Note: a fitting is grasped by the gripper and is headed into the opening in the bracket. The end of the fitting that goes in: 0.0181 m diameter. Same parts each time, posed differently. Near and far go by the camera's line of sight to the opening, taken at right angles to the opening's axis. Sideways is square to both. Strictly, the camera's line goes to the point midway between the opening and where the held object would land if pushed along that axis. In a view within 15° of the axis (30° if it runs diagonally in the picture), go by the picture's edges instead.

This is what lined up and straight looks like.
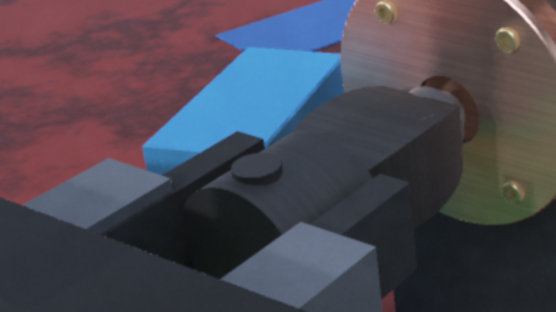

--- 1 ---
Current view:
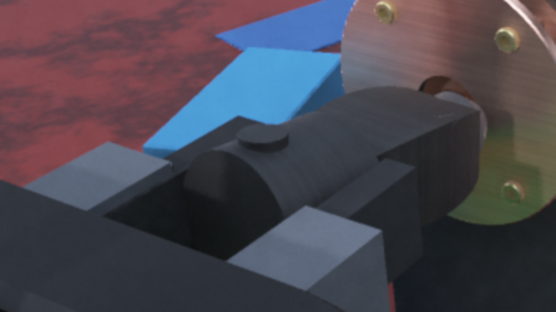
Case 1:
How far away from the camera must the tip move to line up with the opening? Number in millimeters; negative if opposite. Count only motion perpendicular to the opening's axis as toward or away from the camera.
5
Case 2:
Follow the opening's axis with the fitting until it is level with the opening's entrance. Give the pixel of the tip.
(472, 119)

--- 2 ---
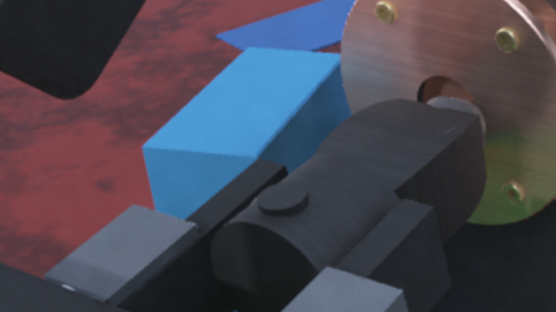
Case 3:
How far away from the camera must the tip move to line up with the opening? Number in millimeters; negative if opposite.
4
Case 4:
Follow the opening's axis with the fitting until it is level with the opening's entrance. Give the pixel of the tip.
(467, 117)

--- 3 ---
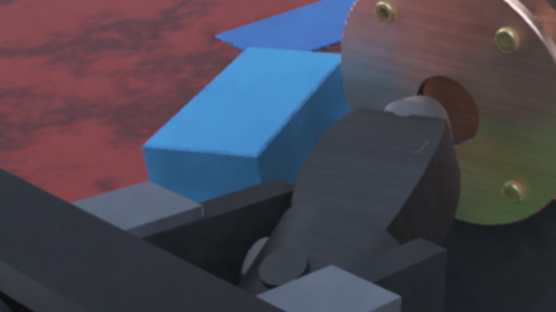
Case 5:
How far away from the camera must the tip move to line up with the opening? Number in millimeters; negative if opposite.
0
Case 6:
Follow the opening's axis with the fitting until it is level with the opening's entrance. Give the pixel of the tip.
(440, 102)

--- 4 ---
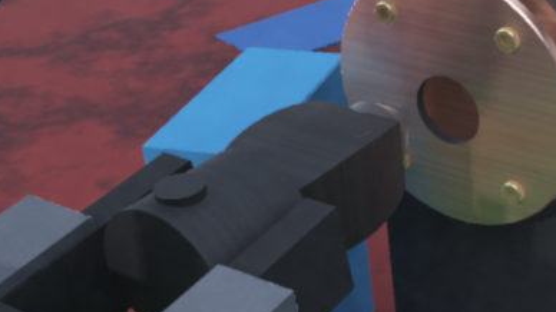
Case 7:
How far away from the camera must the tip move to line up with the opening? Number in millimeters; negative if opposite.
-6
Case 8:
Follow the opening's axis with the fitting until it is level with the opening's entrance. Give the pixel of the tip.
(422, 104)

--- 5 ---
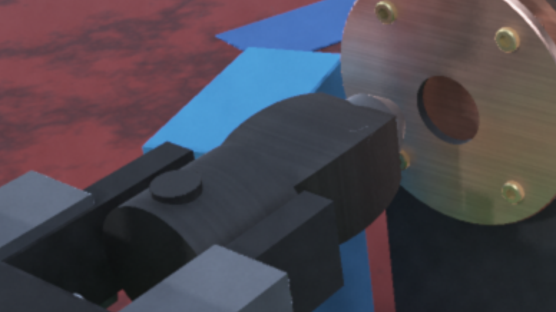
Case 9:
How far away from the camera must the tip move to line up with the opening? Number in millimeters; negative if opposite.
-8
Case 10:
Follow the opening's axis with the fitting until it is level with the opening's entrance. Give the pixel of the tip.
(413, 100)

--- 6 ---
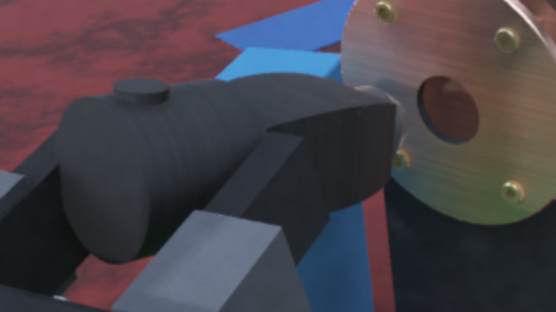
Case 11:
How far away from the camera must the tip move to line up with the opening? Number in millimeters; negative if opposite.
4
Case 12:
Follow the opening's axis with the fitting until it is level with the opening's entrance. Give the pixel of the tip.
(444, 86)

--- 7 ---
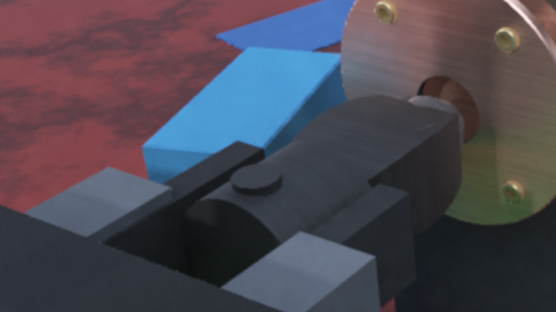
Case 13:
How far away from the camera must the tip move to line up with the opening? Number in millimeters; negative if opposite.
-2
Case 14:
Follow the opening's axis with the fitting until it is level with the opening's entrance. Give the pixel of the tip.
(447, 118)
